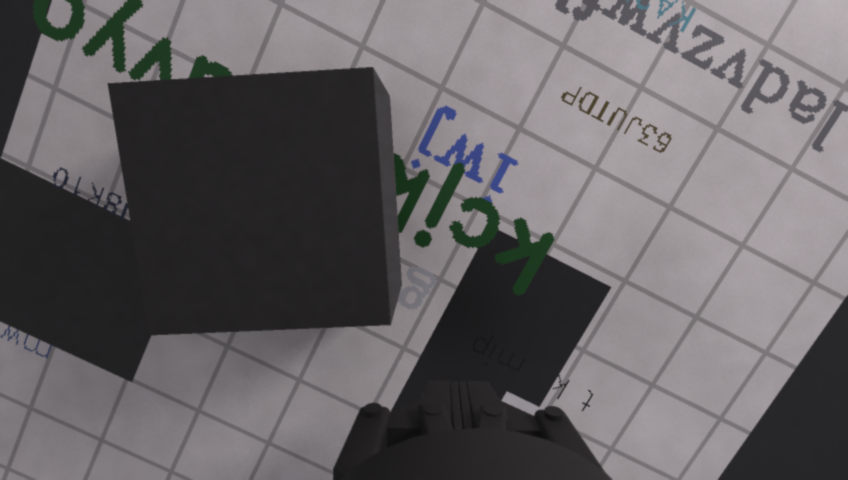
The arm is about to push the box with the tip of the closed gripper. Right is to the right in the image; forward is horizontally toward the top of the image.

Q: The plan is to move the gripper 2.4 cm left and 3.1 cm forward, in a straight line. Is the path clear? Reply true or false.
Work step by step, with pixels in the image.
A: Path of the gripper's tip: (457, 412) to (376, 313)
Height above the table: 3.1 cm to 3.1 cm
After 2.3 cm, a finger hits the box at (349, 326).
Answer: false
